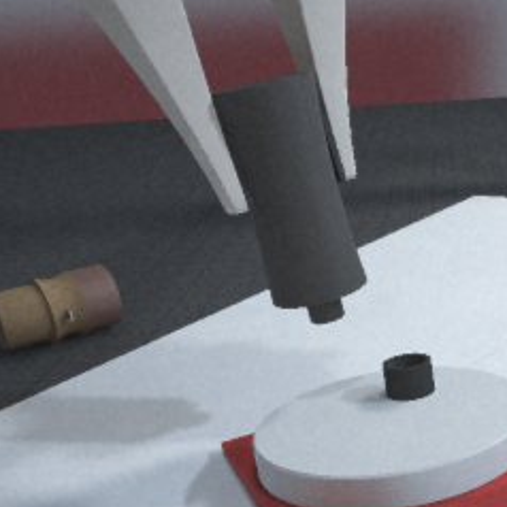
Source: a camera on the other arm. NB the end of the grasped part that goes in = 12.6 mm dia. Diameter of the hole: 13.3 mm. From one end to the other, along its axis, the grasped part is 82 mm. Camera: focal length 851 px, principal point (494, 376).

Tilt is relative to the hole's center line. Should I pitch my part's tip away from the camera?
No.
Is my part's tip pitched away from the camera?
Yes.
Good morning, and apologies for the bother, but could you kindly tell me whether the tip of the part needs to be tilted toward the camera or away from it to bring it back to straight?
Toward
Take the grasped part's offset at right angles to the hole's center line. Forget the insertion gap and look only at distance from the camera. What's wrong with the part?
Too far from the camera.
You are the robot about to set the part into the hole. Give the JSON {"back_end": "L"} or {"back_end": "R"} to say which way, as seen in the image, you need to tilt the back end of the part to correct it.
{"back_end": "R"}
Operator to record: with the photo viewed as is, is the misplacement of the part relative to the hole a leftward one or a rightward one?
Leftward
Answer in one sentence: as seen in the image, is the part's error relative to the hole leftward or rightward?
Its error is leftward.
